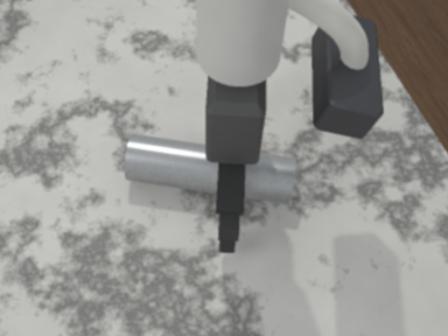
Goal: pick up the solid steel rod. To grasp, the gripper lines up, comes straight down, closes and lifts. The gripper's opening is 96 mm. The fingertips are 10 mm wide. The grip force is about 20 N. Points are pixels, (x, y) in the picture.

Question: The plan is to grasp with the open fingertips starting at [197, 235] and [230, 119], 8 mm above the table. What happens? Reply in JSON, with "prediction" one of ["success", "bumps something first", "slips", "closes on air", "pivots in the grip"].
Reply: {"prediction": "success"}
